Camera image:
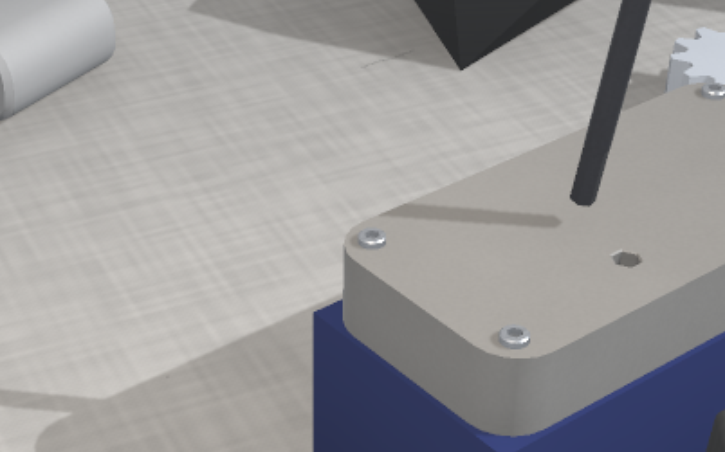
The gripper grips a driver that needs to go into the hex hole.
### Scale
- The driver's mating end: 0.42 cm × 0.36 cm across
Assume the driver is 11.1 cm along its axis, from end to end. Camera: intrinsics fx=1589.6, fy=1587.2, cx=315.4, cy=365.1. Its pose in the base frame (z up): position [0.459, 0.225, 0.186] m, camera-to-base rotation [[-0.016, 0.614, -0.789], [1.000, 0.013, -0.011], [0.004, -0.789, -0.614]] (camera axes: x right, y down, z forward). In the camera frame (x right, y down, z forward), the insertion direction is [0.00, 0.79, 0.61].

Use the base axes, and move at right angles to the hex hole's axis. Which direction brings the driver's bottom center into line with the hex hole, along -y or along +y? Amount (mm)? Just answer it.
6 mm +y
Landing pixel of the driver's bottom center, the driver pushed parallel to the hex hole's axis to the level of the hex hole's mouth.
(579, 223)
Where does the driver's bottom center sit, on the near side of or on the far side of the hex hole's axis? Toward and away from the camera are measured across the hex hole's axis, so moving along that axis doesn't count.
Far side
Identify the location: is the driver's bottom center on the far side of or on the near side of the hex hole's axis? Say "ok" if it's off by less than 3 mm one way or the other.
Far side
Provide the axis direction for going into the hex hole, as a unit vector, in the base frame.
[0.00, 0.00, -1.00]
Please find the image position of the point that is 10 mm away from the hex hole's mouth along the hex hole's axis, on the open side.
(634, 203)
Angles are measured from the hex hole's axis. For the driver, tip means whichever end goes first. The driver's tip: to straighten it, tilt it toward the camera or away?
Away, by 2°.
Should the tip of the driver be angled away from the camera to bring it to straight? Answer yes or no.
yes
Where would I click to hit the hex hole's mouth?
(626, 258)
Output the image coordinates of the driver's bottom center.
(582, 200)
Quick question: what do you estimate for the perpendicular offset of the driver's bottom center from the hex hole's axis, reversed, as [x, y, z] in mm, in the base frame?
[9.8, 6.2, 0.0]
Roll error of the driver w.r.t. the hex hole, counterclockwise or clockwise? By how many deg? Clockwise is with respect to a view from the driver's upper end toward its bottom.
Can't tell exactly from this view: somewhere between 16° counterclockwise and 45° counterclockwise. I'd look again from closer, or from another side.
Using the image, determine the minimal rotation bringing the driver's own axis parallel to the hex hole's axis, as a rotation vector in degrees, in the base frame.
[7, 1, 0]
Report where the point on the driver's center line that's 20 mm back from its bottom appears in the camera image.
(612, 88)
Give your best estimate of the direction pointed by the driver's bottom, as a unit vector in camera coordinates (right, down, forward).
[-0.13, 0.79, 0.60]
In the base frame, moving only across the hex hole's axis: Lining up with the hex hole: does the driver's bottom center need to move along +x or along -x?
+x
